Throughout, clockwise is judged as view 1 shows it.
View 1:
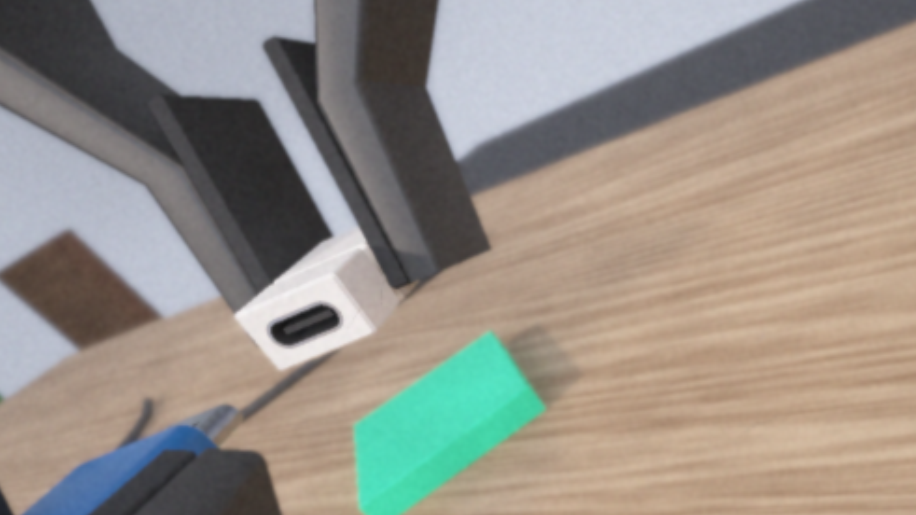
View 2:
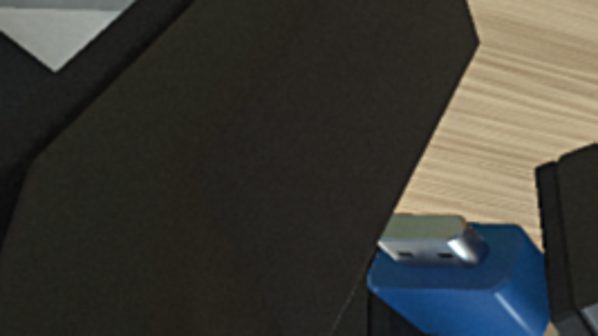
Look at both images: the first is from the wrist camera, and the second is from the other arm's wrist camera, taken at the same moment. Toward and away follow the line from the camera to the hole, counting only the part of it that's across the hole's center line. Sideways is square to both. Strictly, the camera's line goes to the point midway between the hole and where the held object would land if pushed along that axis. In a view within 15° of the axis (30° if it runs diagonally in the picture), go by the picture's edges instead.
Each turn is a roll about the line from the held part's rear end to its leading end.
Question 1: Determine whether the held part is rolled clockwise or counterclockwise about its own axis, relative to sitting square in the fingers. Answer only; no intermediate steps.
Counterclockwise
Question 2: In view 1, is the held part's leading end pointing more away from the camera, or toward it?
Away
